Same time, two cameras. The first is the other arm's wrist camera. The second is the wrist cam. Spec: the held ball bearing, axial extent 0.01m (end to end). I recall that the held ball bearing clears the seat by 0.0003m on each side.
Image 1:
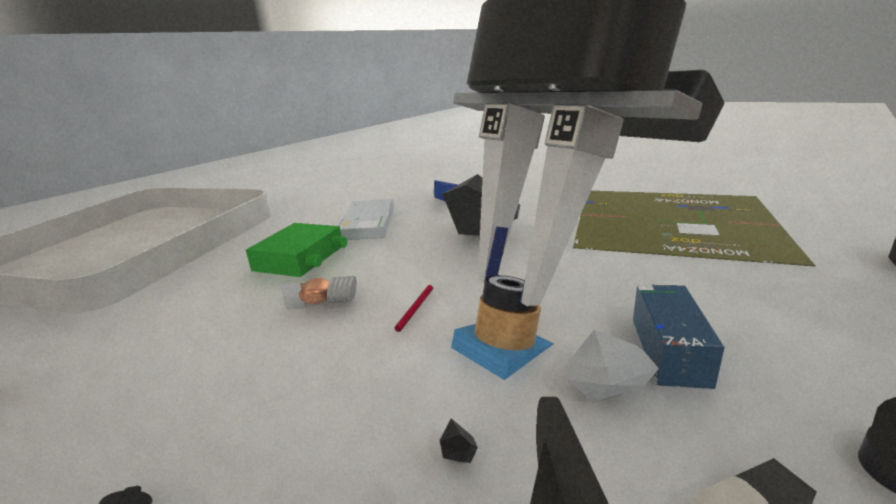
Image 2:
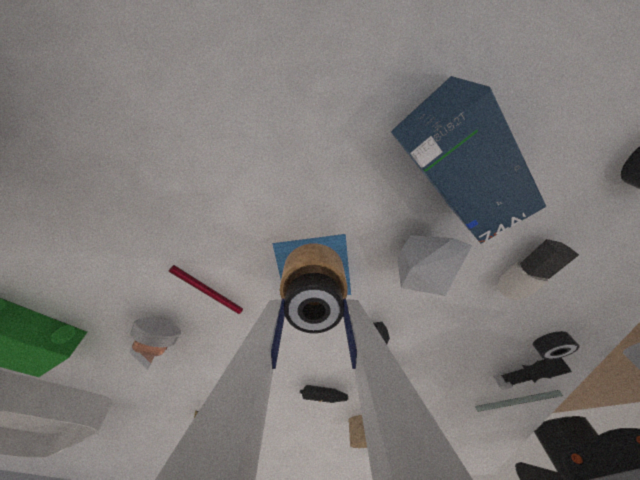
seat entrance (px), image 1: [510, 302]
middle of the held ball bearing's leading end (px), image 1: [507, 301]
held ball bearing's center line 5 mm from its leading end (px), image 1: [508, 292]
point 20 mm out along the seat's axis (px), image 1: [517, 264]
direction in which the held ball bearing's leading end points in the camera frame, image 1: [-0.14, 0.96, 0.23]
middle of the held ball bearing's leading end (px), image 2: [313, 296]
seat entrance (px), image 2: [313, 291]
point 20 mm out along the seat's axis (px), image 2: [313, 322]
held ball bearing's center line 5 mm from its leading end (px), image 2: [313, 303]
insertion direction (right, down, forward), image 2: [0.00, -0.42, 0.91]
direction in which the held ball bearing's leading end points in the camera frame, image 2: [0.00, -0.42, 0.91]
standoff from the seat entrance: 0.7 mm
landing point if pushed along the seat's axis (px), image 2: [313, 295]
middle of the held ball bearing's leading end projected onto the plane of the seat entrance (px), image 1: [506, 303]

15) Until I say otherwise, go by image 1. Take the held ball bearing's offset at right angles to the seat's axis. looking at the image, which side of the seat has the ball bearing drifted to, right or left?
left

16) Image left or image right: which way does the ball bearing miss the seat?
Image left

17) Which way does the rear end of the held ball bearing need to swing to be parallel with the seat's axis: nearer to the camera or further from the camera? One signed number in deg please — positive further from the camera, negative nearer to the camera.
0

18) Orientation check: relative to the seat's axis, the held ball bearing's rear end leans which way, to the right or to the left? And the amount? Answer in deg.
0°

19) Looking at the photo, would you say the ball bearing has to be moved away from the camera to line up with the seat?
Yes

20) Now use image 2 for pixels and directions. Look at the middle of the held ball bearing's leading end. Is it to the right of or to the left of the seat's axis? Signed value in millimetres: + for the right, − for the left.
0.1
